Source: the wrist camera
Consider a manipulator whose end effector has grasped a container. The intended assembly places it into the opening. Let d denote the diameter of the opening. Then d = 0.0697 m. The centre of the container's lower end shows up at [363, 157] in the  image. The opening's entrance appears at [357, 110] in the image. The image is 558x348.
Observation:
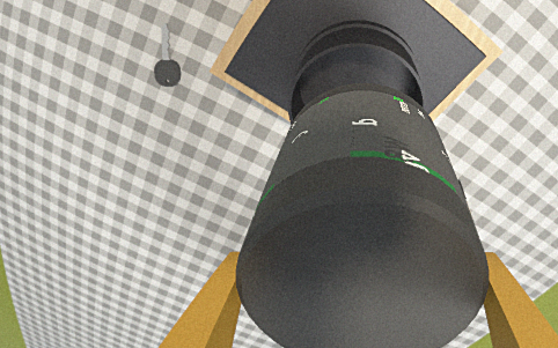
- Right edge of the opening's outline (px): [422, 110]
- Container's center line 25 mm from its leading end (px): [362, 189]
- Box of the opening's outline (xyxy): [291, 46, 422, 165]
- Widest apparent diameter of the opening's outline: 132 px
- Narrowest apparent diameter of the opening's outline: 118 px
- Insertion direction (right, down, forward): [-0.02, -0.64, 0.77]
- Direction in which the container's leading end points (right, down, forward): [-0.01, -0.57, 0.82]
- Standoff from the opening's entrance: 54.3 mm
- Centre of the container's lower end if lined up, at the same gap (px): [357, 166]
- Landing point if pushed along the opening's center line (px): [361, 102]
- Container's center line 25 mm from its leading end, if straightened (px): [363, 194]
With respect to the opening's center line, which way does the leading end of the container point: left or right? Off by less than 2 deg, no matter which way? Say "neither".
neither
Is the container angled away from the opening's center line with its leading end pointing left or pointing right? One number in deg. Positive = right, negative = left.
1
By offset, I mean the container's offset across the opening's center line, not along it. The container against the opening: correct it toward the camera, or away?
away
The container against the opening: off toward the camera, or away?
toward the camera
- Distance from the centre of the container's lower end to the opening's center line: 5.1 mm
